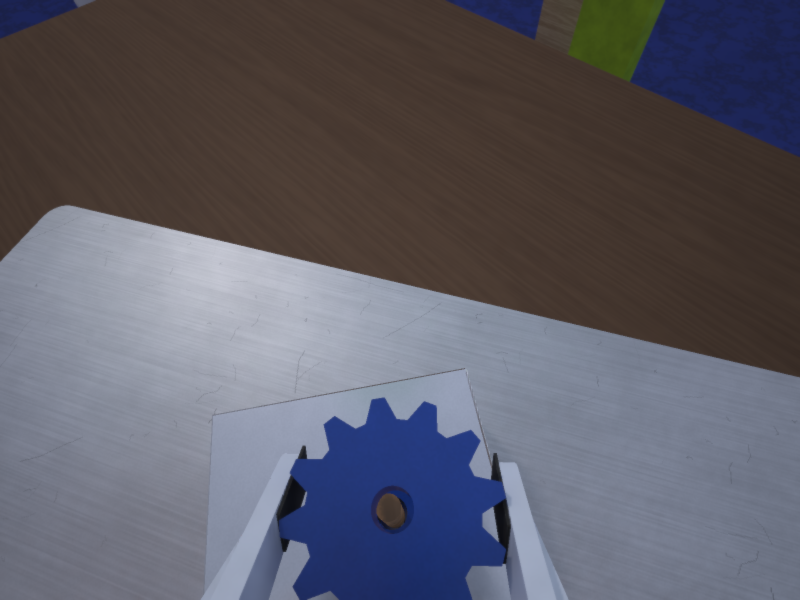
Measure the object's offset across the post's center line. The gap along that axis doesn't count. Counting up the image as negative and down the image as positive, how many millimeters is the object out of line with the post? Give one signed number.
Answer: +2.5 mm

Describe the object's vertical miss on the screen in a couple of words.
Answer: Too far down

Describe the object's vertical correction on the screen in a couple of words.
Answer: Move it up

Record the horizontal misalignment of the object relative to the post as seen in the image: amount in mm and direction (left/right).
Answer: 3.2 mm right

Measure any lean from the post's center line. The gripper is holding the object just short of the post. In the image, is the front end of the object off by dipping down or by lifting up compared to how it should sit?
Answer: up

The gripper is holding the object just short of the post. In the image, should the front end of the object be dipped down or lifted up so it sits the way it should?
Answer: down
